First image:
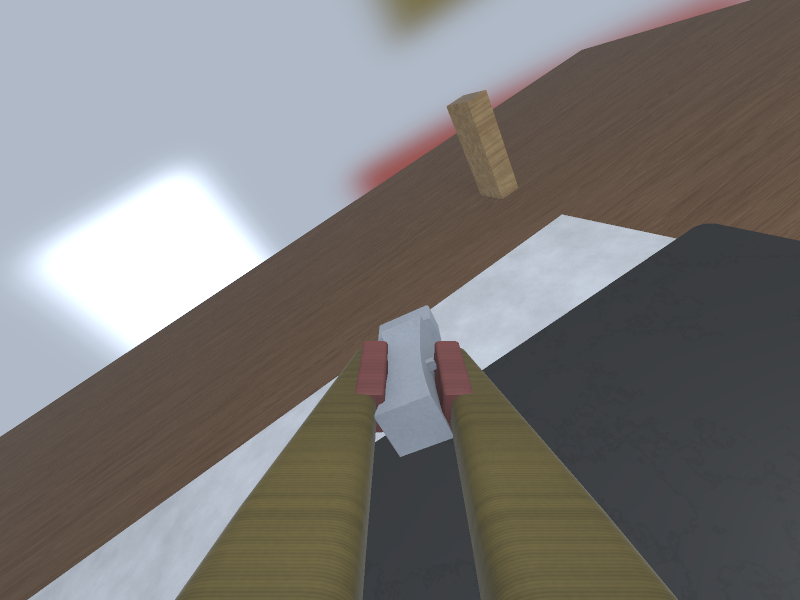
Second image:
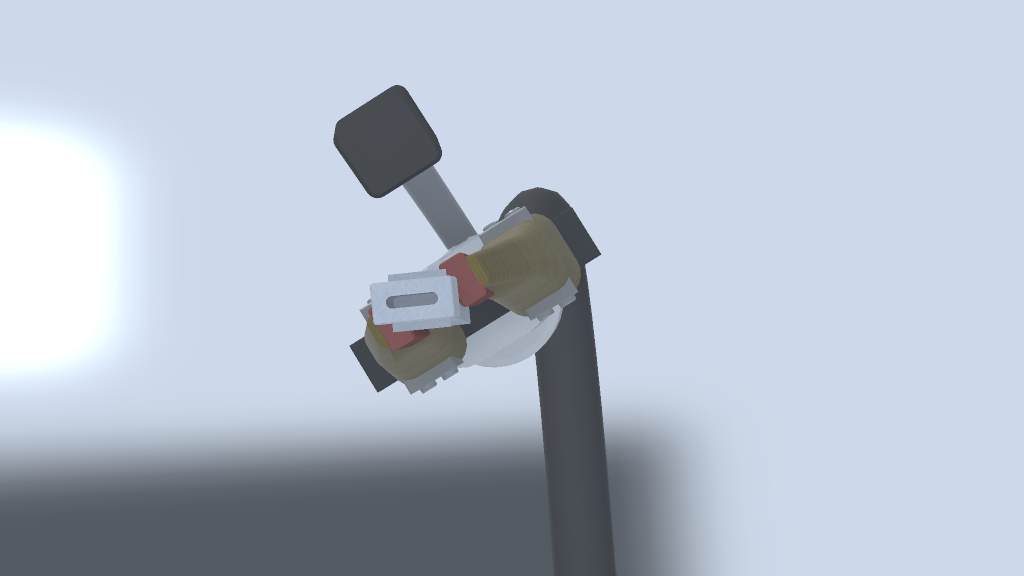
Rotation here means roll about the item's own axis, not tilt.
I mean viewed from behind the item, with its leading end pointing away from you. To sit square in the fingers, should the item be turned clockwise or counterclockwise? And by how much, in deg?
25.9° clockwise
